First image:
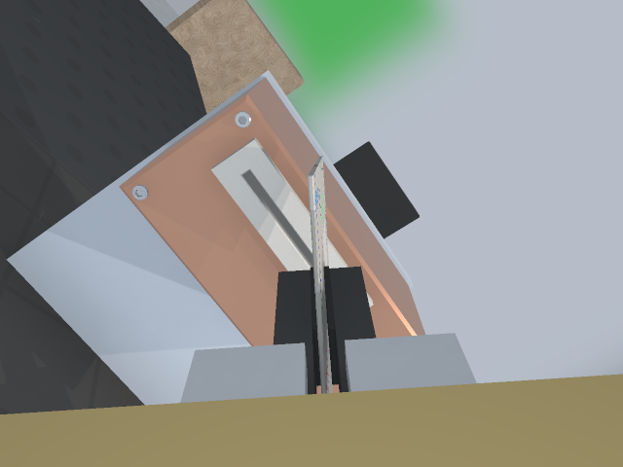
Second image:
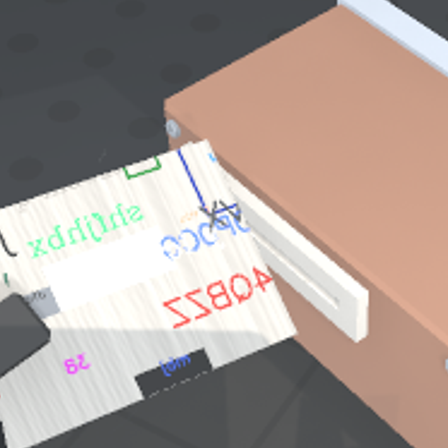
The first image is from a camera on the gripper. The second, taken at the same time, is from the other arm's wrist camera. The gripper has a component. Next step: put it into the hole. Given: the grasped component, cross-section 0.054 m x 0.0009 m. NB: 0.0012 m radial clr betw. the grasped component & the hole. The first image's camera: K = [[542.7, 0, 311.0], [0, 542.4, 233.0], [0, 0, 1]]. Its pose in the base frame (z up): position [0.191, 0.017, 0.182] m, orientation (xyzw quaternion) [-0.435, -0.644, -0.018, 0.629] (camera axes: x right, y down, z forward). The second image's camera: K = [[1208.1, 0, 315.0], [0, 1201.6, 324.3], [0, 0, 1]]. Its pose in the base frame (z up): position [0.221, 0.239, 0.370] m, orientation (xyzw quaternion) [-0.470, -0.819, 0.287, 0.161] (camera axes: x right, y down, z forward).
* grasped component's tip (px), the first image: (326, 240)
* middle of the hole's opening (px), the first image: (295, 240)
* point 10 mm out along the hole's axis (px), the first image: (294, 251)
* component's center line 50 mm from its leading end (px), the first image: (323, 280)
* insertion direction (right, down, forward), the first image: [0.01, -0.35, 0.94]
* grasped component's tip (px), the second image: (252, 236)
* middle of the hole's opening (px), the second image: (265, 242)
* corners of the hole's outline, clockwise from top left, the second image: (198, 179), (337, 300), (337, 309), (199, 188)
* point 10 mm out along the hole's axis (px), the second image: (235, 261)
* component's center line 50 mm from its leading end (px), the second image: (65, 306)
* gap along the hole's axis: 6.6 mm
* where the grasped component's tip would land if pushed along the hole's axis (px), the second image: (272, 223)
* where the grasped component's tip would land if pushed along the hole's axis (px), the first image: (325, 233)
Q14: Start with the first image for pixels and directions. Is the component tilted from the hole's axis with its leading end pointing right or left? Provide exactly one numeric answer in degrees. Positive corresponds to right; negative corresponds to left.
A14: 2
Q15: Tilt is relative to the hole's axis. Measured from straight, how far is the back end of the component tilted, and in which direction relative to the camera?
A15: 10°, toward the camera
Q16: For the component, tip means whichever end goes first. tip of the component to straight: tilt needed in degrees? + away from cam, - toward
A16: -10°
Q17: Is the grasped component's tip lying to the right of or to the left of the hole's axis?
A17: right
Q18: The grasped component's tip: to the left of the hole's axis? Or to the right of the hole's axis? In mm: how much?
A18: right, 10.0 mm
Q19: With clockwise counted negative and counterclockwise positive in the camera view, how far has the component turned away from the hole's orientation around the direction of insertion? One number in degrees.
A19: -30°
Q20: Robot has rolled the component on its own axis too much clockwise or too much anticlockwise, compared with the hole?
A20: clockwise
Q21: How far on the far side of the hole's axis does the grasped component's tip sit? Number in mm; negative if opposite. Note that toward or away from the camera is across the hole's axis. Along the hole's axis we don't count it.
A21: -3.1
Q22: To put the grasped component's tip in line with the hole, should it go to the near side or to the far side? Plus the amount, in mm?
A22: far side, 3.1 mm
